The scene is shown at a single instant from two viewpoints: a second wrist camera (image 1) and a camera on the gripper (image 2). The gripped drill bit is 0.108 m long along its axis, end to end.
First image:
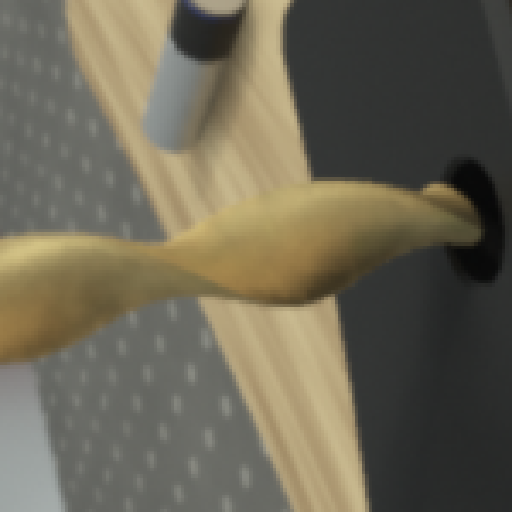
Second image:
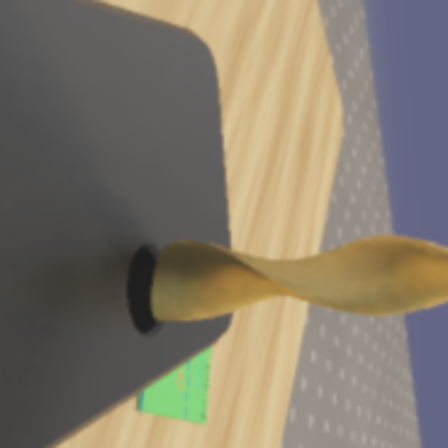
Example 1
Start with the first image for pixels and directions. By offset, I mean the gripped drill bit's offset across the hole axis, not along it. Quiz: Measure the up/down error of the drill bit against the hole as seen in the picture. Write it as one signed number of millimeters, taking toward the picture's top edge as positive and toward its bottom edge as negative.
+1 mm

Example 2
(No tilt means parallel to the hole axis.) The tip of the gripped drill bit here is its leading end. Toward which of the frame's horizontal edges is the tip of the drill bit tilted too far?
Toward the top edge

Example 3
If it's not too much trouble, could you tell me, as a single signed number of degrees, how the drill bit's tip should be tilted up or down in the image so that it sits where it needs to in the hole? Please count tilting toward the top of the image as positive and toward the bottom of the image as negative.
-2°

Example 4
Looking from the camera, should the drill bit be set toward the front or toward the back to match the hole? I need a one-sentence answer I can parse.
It should be set toward the front.

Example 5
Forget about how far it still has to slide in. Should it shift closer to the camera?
Yes

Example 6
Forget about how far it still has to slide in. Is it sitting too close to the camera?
No
